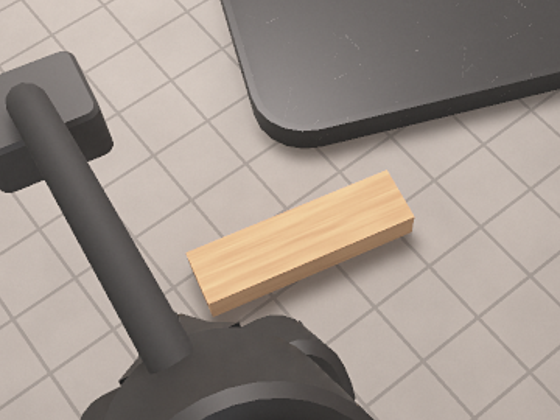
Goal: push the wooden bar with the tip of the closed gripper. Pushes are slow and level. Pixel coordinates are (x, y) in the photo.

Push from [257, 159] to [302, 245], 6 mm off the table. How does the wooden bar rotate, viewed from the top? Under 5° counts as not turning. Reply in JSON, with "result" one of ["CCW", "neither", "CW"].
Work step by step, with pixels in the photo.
In the photo, it goes mostly down.
The center of mass is at [301, 242].
The push's line passes through the center of mass.
Pushing down, through the center of mass, slides it with almost no turn.
Answer: {"result": "neither"}
